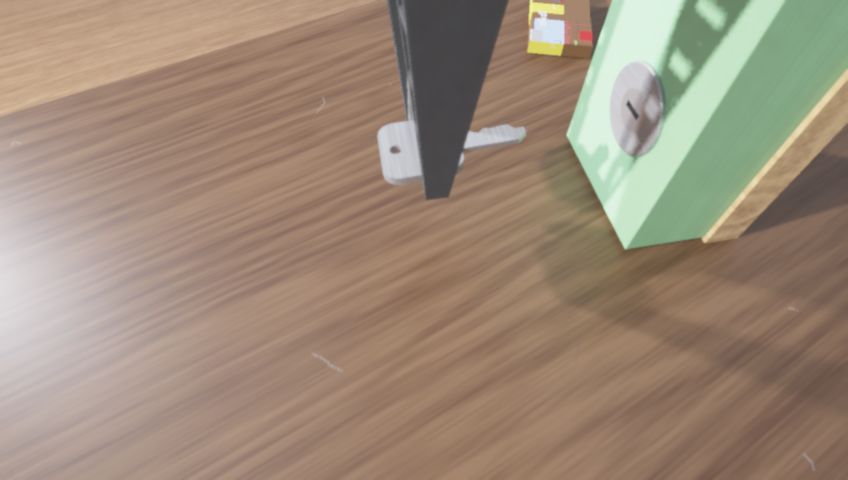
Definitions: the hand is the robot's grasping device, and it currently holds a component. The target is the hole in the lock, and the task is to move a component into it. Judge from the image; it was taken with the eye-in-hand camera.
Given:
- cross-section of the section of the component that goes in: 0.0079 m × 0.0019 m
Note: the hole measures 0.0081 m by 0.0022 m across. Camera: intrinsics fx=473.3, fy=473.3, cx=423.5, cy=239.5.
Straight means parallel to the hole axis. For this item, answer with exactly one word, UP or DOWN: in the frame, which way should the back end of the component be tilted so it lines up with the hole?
UP

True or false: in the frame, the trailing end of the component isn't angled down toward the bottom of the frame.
False

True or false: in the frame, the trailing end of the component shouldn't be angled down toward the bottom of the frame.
True

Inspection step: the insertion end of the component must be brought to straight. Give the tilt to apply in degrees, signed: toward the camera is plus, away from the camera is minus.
-4°

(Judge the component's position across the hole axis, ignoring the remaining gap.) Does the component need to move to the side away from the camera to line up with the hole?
No

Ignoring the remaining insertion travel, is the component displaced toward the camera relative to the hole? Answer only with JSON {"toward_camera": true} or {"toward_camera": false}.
{"toward_camera": false}

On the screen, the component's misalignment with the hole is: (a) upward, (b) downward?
(b) downward

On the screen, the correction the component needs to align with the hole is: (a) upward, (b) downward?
(a) upward
